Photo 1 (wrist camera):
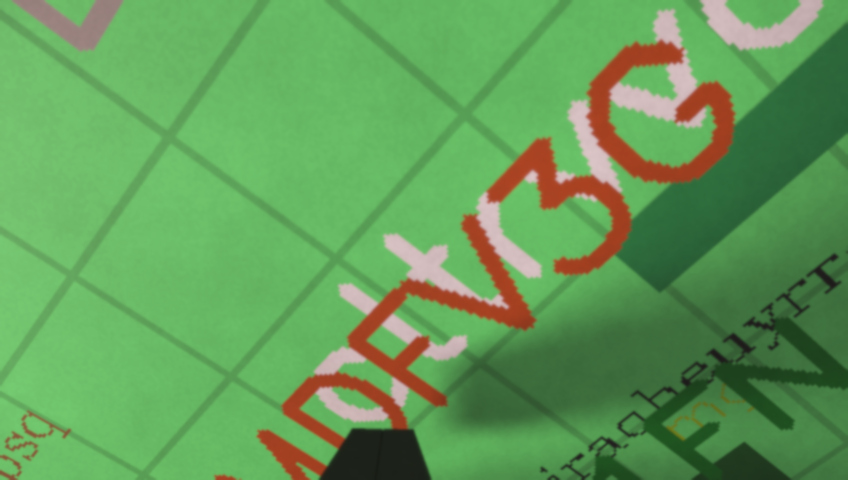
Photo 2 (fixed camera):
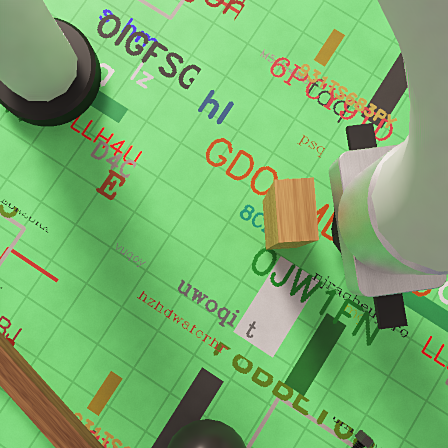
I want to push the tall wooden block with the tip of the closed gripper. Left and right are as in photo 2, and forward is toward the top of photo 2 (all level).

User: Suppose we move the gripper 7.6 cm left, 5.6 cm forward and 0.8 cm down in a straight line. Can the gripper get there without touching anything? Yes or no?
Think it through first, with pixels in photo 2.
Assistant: Path of the gripper's tip: (342, 234) to (247, 169)
Height above the table: 1.2 cm to 0.4 cm
After 1.5 cm, a finger hits the tall wooden block at (313, 177).
Answer: No
